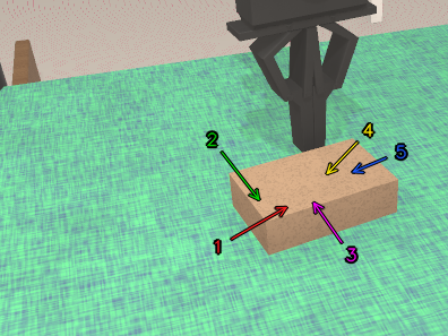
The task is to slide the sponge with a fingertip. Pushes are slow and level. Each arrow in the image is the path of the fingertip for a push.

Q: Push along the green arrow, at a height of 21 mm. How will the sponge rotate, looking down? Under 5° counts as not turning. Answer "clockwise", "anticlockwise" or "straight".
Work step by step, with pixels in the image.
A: The push goes from (221, 152) to (258, 199).
In the image, it goes mostly down.
The center of mass is at (313, 192). Projected to the push's height, it's at (313, 185).
The push's line passes left of the center of mass.
Pushing down, left of the center of mass, turns it counterclockwise.
Answer: anticlockwise
